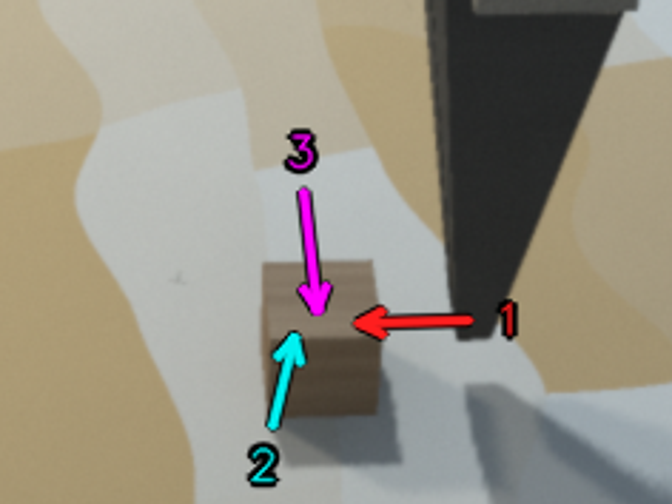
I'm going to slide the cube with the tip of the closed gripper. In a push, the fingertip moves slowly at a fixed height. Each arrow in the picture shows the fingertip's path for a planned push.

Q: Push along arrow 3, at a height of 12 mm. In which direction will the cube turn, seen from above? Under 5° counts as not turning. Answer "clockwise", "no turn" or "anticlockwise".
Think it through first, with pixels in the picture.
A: The push goes from (303, 192) to (317, 310).
In the picture, it goes mostly down.
The center of mass is at (319, 339). Projected to the push's height, it's at (320, 333).
The push's line passes through the center of mass.
Pushing down, through the center of mass, slides it with almost no turn.
Answer: no turn
